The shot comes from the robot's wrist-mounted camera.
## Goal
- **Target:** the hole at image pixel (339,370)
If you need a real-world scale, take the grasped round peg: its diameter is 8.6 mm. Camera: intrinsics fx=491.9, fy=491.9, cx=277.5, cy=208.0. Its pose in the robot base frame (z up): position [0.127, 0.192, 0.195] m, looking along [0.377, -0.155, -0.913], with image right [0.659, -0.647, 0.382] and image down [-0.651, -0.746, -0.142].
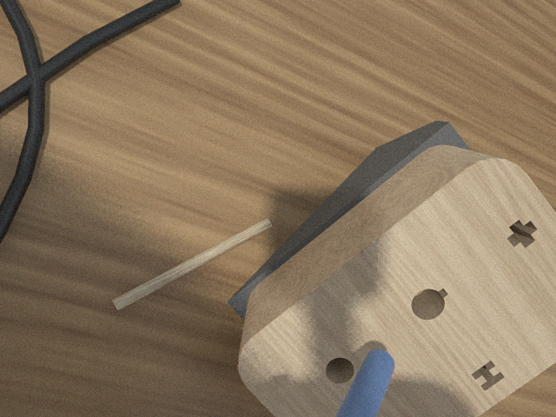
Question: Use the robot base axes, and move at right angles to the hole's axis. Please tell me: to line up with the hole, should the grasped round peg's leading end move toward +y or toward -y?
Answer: -y

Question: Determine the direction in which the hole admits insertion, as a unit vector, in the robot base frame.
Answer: [0.51, 0.00, -0.86]

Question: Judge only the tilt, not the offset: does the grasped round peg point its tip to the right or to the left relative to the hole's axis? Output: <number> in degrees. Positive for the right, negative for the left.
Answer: 23

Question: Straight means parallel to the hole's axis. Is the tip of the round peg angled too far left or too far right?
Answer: Too far right

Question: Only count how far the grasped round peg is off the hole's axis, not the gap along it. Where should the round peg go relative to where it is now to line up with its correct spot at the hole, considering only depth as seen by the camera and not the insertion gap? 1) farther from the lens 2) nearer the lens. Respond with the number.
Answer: 1

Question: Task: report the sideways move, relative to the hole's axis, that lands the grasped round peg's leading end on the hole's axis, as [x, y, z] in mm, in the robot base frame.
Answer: [-11.9, -0.9, -7.0]
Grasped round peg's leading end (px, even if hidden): (380, 362)
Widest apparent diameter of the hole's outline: 29 px
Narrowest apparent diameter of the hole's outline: 26 px
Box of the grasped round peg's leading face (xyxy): [367, 350, 393, 373]
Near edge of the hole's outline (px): (336, 358)
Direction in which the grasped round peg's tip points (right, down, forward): [0.41, -0.22, 0.88]
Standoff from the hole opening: 11.7 mm
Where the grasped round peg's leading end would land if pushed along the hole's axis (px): (372, 342)
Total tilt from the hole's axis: 24 degrees
